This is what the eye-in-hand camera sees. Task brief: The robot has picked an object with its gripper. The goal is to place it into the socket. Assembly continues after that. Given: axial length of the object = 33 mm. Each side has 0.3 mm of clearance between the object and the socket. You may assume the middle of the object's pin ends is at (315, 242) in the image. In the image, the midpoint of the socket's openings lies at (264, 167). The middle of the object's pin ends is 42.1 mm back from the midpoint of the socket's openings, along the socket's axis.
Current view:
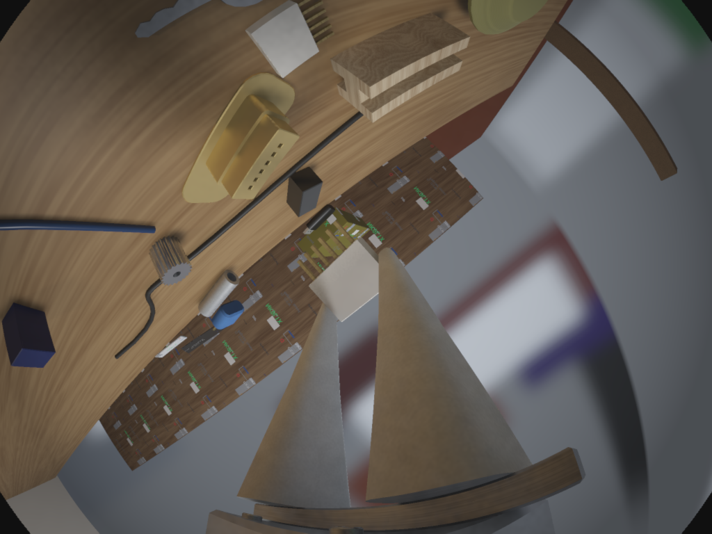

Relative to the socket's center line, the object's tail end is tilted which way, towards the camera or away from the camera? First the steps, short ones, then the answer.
If it were straight, the object would be seen about 74° from end-on
It's seen about 80° from end-on
Its tail end leans 80 - 74 = 6° away from the camera, so its leading end points towards the camera
=> Away
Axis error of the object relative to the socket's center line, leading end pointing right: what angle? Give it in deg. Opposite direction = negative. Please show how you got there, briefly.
Leading end at (315, 242)
30 mm back along its center line: (362, 294)
If it were straight, that would be at (360, 297)
The difference has a component of 3.7 px right
At about 2.39 px/mm, that's 3.7 / 2.39 = 1.5 mm
Its tail end leans asin(1.5 / 30) = 3° that way, so its leading end points left
=> -3
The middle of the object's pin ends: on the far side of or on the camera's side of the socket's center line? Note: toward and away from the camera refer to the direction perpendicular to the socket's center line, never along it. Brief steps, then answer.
Leading end at (315, 242), socket at (264, 167)
Gap along the axis ≈ 42.1 mm
Pushed straight in, it lands at (264, 177)
Its miss has a component of 7.5 px away from the camera
Scale that way ≈ 1.17 px/mm
Offset = 7.5 / 1.17 = 6.4 mm
=> Far side
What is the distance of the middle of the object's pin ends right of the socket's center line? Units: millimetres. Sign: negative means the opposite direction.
-2.9
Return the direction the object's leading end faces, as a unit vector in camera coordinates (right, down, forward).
[-0.67, -0.74, 0.00]
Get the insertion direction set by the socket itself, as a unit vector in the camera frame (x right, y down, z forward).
[-0.63, -0.77, 0.11]
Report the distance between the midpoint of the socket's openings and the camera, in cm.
12.5 cm
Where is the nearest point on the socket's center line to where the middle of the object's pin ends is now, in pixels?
(318, 234)
